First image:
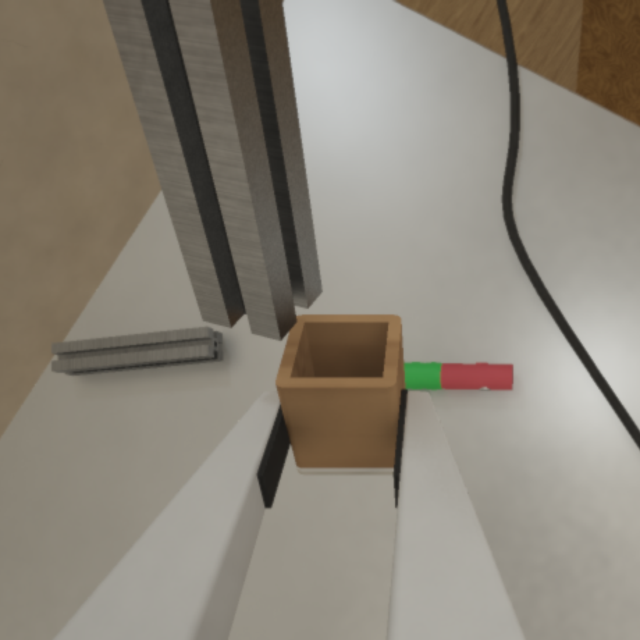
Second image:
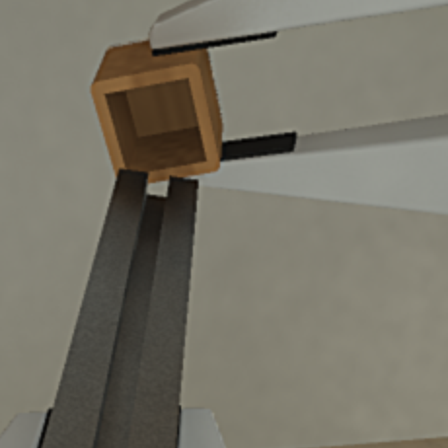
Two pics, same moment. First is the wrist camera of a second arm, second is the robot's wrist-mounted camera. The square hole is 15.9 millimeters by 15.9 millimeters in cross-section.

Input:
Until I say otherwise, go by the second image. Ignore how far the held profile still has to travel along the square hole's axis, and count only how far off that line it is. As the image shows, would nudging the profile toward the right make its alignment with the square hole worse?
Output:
Yes
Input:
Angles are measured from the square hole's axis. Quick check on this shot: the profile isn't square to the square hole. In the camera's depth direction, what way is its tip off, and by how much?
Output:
Away from the camera, 2°
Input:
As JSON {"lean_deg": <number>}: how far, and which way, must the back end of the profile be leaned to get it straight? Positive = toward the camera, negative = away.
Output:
{"lean_deg": -2}
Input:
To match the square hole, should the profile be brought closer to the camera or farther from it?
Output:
Closer
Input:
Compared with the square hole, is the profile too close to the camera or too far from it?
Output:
Too far
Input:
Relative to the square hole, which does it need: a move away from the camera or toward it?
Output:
toward
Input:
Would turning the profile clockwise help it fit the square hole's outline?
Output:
No.
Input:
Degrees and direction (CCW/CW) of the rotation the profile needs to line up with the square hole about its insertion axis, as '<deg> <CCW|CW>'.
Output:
19 CCW
